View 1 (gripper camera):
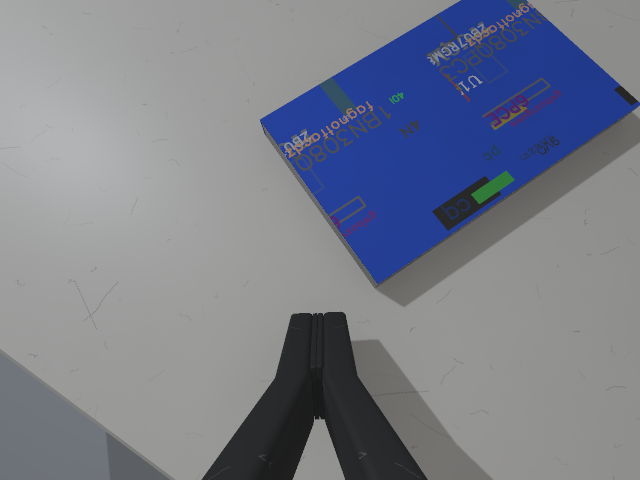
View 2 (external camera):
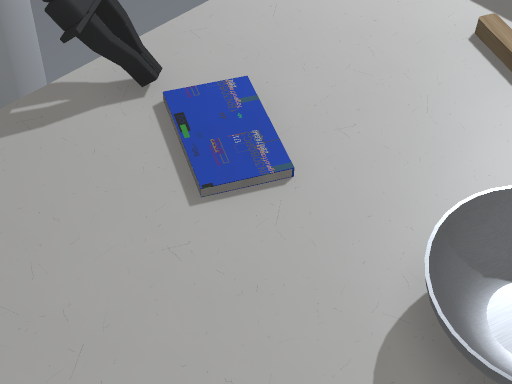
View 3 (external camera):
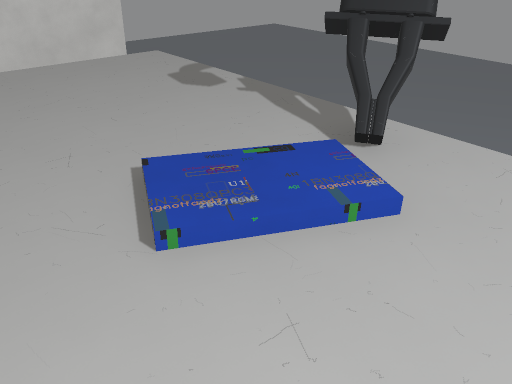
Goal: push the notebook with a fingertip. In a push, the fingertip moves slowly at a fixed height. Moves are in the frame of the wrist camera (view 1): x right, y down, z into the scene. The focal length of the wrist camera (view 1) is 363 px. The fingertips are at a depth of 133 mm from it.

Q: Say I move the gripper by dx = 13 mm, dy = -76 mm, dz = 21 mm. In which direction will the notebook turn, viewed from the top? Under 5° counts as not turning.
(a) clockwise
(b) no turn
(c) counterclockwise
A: a

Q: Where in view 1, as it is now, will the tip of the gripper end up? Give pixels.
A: (350, 145)

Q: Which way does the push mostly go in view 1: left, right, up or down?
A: up

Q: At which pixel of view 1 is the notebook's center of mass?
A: (442, 120)

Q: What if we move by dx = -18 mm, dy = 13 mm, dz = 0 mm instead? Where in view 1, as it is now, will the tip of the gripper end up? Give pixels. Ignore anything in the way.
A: (269, 371)

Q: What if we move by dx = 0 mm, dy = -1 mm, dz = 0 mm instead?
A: (319, 335)

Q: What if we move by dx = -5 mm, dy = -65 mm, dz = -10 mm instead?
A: (306, 152)

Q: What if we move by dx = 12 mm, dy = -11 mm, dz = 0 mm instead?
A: (351, 307)

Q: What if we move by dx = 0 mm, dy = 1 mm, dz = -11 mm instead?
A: (319, 349)

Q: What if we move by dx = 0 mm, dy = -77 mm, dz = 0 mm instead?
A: (319, 127)
